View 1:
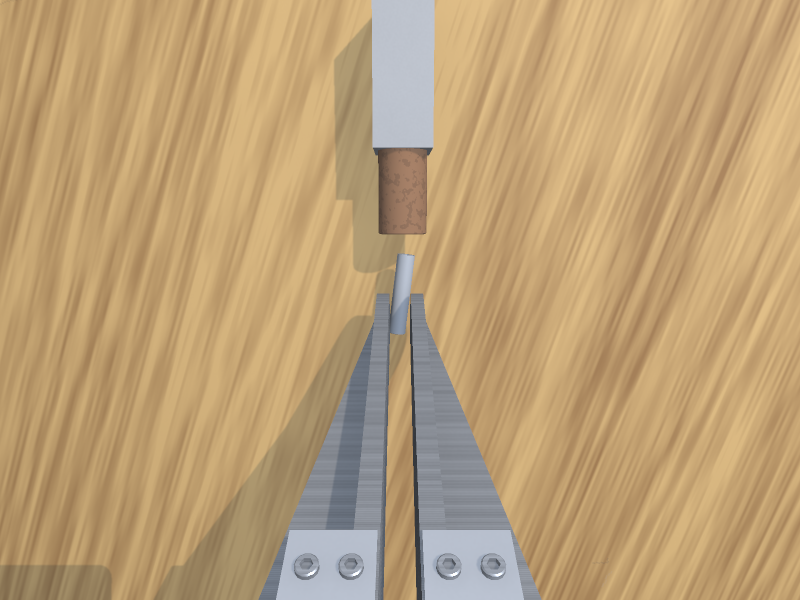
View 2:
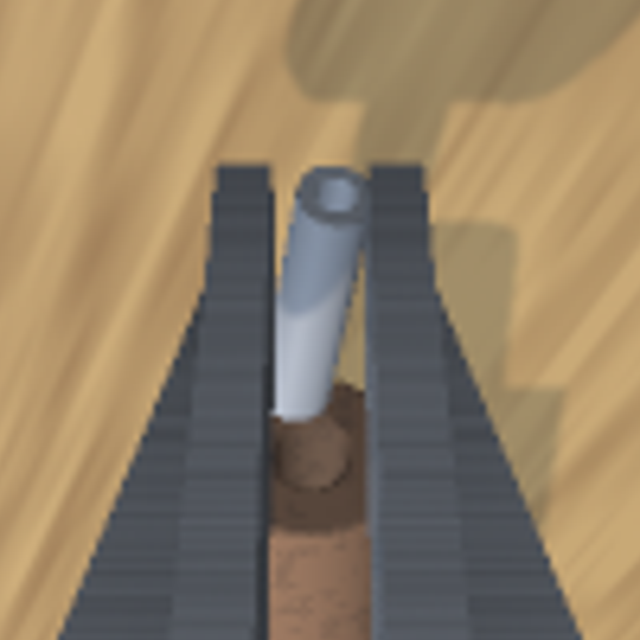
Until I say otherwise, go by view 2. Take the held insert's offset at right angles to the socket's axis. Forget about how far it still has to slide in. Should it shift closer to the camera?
Yes
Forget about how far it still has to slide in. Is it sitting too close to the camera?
No
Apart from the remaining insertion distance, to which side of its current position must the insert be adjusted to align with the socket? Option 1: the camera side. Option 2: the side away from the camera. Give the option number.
1
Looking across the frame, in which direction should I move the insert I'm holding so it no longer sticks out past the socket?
To the right.
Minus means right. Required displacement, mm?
-1.3 mm
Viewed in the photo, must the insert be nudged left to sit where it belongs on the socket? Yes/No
No
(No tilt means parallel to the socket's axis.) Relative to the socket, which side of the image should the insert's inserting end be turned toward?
Right
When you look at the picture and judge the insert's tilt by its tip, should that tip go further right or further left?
The tip should go further right.
